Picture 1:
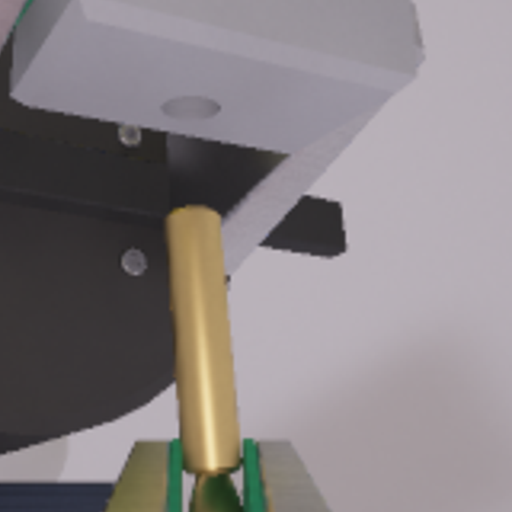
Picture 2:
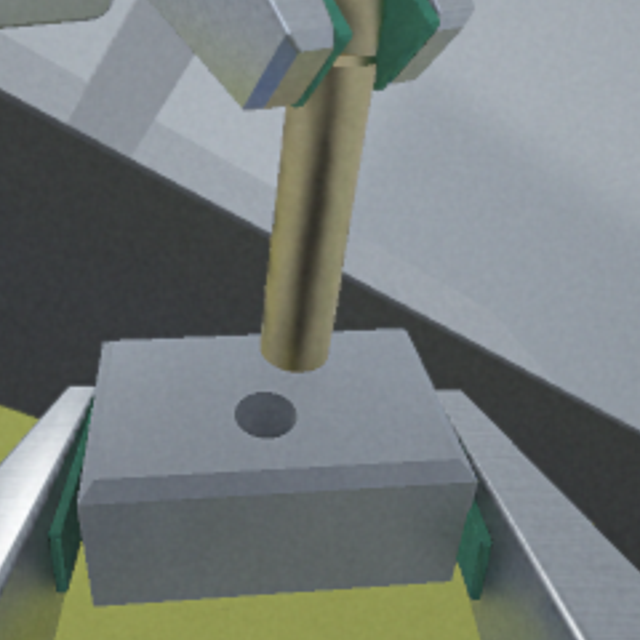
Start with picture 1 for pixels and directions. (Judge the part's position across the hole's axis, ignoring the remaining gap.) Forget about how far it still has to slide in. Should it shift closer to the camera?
Yes
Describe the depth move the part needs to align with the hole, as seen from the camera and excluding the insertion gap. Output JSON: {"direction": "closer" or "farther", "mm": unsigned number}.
{"direction": "closer", "mm": 4}
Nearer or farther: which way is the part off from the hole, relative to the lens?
Farther
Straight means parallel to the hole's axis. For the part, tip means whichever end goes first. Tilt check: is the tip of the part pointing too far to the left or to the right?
left
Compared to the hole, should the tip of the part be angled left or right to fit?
Right.
